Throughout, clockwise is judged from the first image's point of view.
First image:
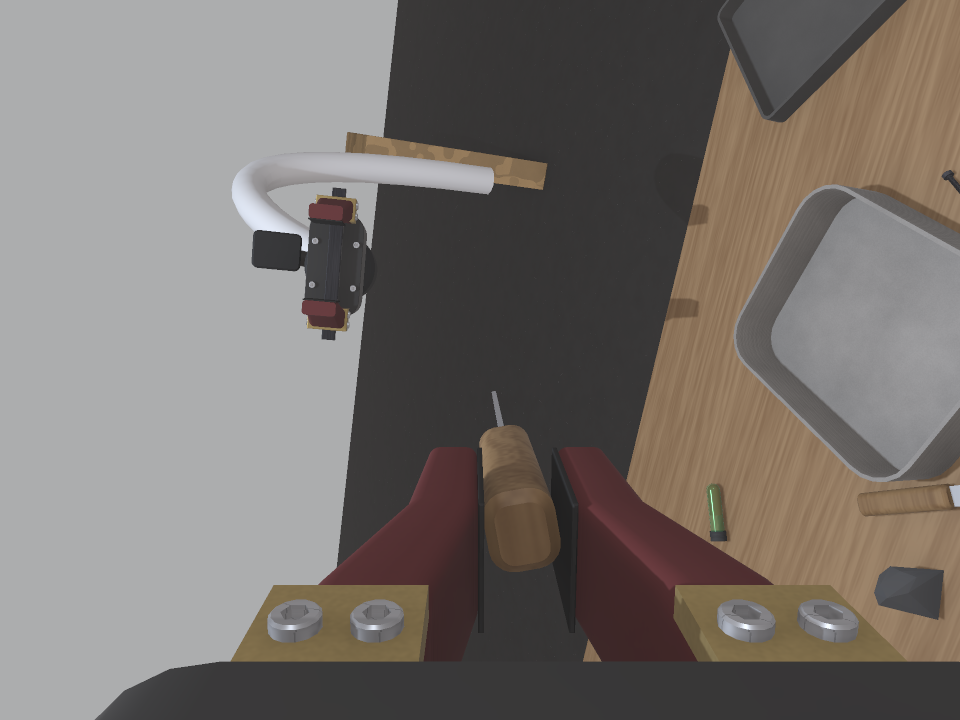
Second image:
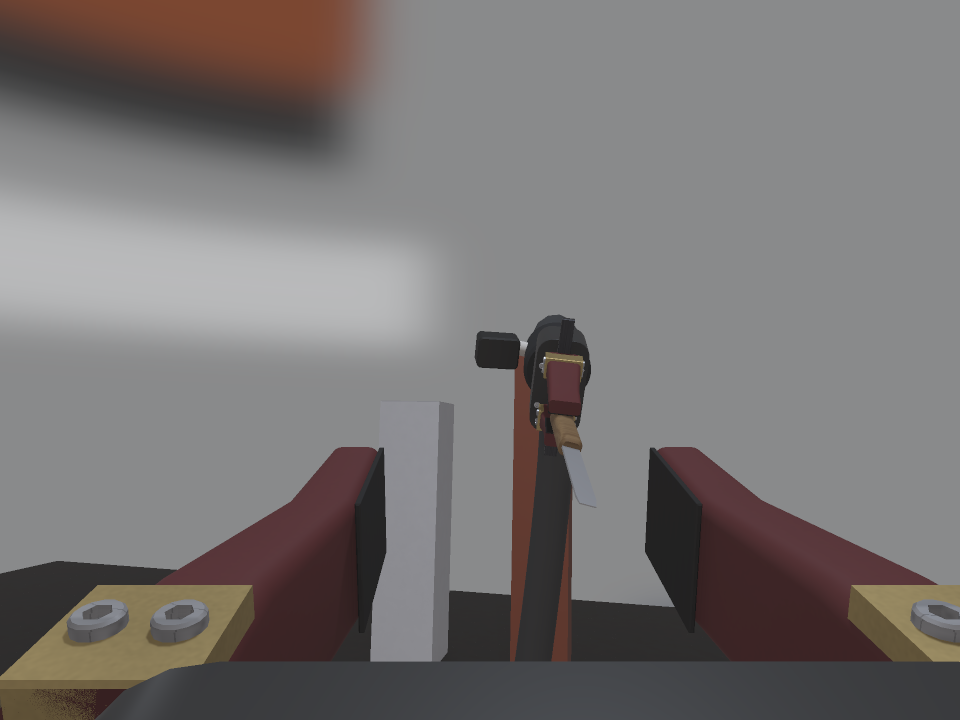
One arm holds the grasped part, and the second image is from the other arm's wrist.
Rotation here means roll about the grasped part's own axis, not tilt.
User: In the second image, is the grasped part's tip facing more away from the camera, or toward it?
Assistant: Toward
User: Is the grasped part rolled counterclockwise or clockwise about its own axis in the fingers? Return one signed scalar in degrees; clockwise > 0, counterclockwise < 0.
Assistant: -10
